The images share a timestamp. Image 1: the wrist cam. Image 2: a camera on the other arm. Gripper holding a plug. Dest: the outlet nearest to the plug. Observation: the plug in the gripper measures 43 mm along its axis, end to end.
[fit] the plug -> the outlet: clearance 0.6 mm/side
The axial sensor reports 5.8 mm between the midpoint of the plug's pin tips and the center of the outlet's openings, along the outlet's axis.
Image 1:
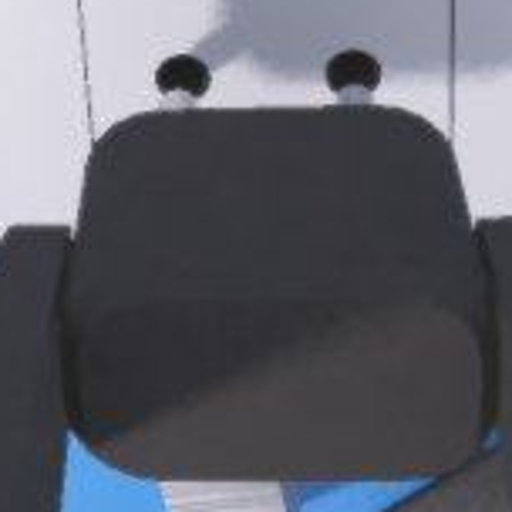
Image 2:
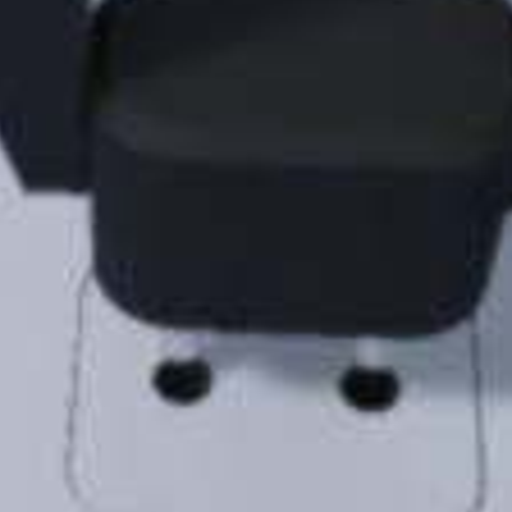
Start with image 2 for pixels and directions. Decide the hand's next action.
It's lined up and straight, so guide it straight in.
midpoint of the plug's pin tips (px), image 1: [265, 102]
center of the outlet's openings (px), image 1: [267, 76]
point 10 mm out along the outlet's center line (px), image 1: [269, 126]
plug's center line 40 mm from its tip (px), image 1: [277, 363]
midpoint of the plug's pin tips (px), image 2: [276, 349]
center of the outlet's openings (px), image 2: [276, 383]
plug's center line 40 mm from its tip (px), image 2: [308, 72]
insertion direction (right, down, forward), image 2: [0.00, 0.57, 0.82]
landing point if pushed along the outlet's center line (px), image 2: [273, 381]
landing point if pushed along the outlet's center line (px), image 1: [264, 74]
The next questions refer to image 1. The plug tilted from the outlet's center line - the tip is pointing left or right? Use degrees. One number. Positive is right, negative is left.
0
